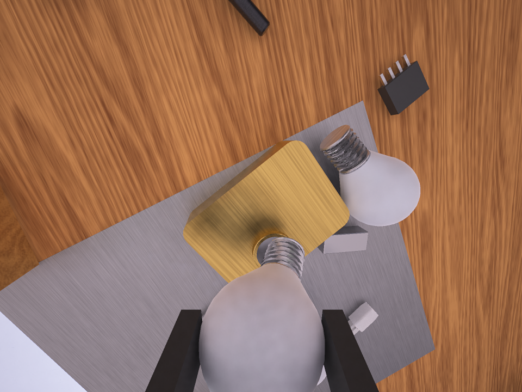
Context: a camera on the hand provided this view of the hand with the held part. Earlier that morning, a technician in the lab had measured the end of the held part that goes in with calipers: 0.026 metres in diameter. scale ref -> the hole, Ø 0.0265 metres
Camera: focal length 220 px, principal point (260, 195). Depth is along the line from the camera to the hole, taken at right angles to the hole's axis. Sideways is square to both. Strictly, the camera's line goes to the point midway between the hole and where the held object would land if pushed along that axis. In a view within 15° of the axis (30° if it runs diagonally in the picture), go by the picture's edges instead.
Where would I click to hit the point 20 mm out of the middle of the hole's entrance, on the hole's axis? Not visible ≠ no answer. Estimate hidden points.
(281, 268)
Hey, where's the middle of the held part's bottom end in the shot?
(286, 251)
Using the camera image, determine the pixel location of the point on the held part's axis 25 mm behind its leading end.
(278, 279)
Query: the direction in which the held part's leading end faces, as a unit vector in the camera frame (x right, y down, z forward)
[0.29, -0.45, 0.84]
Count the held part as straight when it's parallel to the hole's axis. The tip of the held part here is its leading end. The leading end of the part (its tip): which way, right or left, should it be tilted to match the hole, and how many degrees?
Left, 30.6°
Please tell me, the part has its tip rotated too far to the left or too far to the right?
Too far to the right.
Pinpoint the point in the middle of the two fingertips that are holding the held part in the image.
(261, 326)
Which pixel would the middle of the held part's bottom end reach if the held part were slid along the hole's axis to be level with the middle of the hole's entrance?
(281, 242)
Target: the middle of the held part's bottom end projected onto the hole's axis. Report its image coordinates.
(278, 262)
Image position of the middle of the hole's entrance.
(274, 253)
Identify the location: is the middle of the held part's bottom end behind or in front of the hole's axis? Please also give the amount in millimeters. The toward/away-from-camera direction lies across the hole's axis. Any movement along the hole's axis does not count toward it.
5 mm in front
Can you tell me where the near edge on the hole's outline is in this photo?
(266, 239)
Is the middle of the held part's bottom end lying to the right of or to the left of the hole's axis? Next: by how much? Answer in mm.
9 mm right
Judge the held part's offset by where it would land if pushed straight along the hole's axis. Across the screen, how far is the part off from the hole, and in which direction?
9 mm to the right
